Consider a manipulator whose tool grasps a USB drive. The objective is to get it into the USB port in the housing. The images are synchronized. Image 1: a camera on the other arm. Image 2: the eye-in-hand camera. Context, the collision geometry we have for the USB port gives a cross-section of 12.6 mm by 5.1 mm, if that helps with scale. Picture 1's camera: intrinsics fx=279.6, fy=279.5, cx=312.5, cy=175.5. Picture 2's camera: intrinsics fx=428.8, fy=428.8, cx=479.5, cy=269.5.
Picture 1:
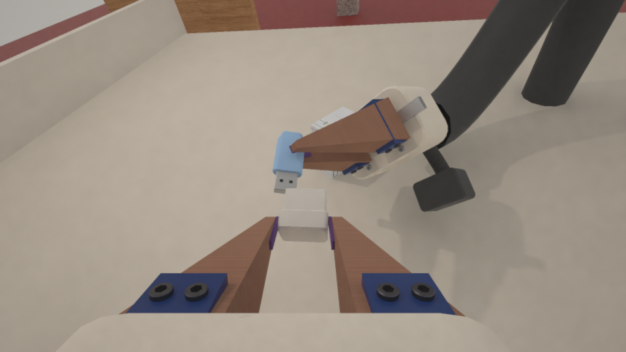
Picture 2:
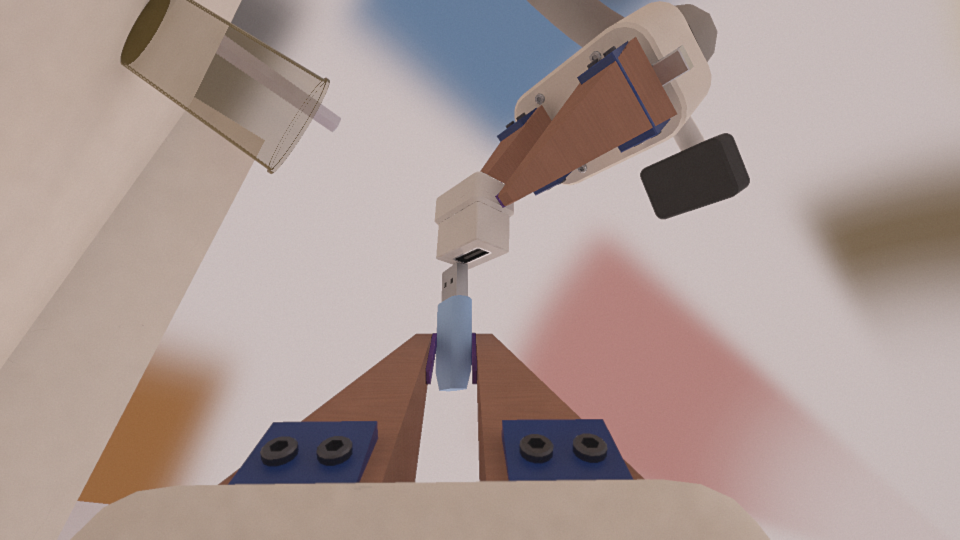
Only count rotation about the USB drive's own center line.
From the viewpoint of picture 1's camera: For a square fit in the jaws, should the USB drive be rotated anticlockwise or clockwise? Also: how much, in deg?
Clockwise, 27.2°
